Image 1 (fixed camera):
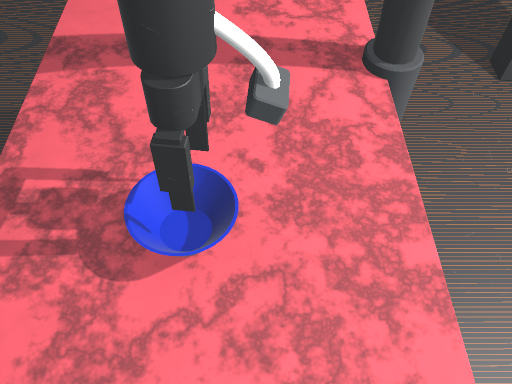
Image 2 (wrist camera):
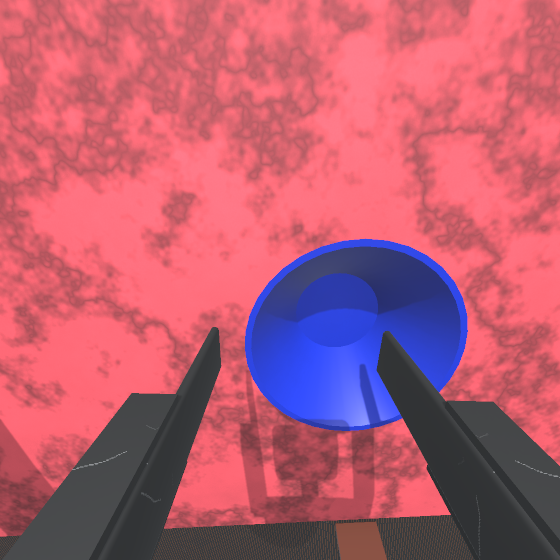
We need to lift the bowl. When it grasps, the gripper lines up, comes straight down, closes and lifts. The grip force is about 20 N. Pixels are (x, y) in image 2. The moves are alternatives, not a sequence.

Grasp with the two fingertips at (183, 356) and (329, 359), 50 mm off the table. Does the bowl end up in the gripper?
No.

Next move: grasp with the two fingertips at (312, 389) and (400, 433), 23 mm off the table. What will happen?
A finger hits the bowl on the way in.

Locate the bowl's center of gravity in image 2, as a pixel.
(342, 324)
